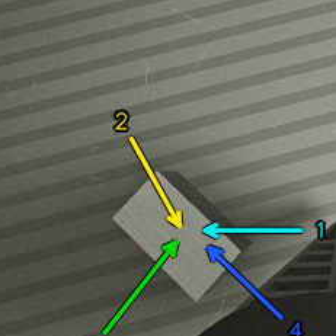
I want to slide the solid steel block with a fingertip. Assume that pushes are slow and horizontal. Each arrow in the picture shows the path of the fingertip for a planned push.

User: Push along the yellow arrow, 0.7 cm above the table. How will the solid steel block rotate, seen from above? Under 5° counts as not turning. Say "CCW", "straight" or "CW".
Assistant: straight
